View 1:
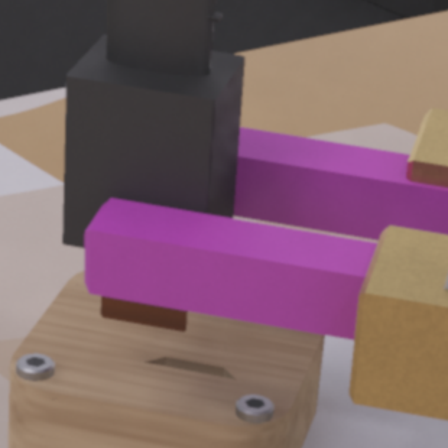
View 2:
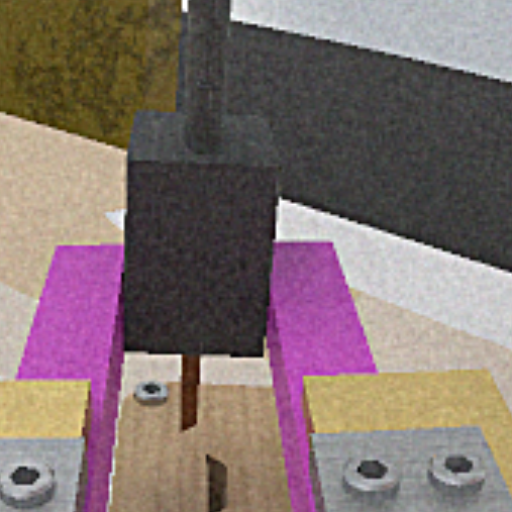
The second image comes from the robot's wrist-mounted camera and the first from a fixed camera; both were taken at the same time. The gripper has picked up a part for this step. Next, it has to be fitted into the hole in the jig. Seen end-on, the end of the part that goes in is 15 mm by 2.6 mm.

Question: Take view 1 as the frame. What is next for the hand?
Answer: Shift the part 9 mm right and 3 mm farther from the camera. Then push it straight in.
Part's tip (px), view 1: (145, 321)
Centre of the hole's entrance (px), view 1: (192, 366)
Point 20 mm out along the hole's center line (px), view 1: (200, 263)
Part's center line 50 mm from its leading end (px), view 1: (159, 41)
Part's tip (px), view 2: (188, 407)
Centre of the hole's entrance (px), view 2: (217, 485)
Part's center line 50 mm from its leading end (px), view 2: (204, 108)
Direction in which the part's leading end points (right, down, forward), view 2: [-0.05, 0.91, 0.41]
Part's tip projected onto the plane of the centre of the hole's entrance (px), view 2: (185, 455)
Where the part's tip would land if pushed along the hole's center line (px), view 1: (142, 372)
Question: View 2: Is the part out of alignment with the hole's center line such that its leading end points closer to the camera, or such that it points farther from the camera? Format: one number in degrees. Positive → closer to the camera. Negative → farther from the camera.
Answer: 0.5
